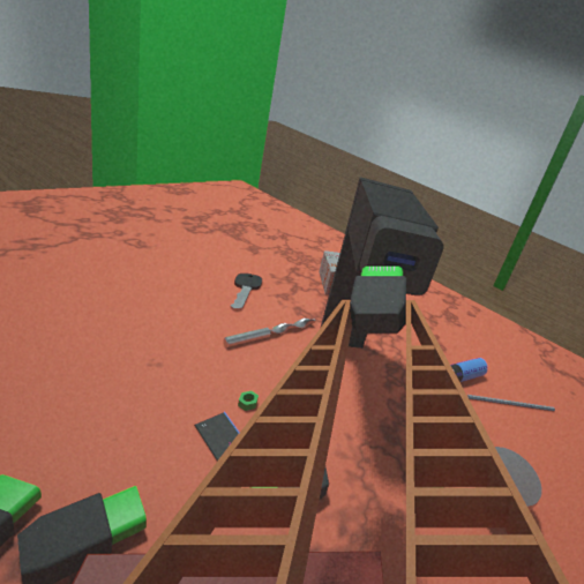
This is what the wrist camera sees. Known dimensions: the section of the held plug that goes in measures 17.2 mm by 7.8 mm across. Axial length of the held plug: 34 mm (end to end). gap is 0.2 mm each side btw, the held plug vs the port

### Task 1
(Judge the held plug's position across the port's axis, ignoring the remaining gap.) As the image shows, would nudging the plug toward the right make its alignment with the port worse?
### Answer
No
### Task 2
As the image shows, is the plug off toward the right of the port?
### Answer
No
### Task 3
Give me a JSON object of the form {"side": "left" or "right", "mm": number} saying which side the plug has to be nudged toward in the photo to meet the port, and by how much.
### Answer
{"side": "right", "mm": 10.1}
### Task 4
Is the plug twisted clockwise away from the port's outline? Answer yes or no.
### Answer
No
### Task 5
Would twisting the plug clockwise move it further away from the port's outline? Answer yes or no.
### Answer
No
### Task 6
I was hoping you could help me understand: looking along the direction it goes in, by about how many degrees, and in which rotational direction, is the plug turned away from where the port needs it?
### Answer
18.0° counterclockwise
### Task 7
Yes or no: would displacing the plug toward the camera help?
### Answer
No
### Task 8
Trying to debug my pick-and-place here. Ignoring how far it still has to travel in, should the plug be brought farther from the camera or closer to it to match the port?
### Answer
Farther
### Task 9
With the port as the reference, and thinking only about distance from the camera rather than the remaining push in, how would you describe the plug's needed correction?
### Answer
Further from the camera
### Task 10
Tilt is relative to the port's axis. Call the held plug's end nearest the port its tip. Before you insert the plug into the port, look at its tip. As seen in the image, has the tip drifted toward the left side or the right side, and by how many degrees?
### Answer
The right side, 11.7 degrees
